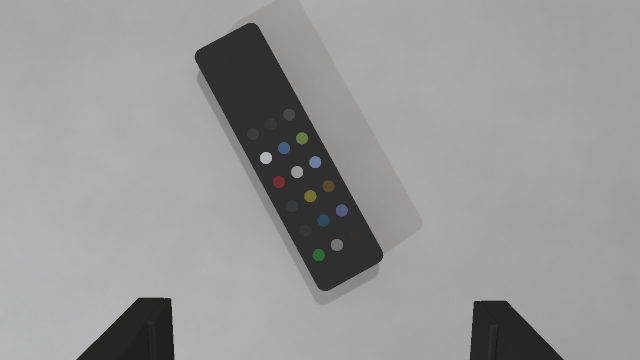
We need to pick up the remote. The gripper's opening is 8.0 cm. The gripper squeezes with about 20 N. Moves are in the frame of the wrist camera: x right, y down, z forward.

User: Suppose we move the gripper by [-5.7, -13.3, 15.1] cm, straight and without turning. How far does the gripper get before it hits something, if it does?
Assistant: All the way

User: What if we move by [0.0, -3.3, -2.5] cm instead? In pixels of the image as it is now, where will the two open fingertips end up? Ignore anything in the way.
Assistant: [139, 218] and [506, 221]
